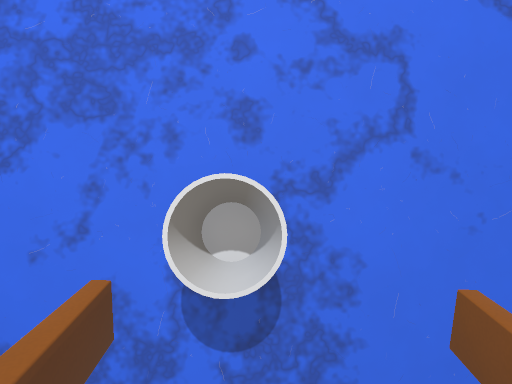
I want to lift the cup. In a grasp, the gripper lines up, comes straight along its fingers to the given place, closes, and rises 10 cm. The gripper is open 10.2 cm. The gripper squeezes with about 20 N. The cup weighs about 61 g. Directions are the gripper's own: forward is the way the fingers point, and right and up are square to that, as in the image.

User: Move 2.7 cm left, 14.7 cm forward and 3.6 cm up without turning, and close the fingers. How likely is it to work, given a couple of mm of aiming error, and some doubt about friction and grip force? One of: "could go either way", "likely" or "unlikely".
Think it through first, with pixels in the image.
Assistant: Open fingertips: (156, 152) and (302, 157)
Their height above the table: 7.1 cm
Way in: clear.
Between the pads: nothing. They close 0.3 cm to the side of it.
Answer: unlikely

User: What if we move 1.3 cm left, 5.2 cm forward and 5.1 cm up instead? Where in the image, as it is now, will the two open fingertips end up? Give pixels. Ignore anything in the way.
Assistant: (125, 133) and (368, 140)

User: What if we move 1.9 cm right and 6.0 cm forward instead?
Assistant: (204, 246) and (421, 252)

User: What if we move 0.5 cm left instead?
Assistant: (95, 310) and (436, 319)

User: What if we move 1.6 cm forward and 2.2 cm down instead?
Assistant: (133, 343) and (419, 350)
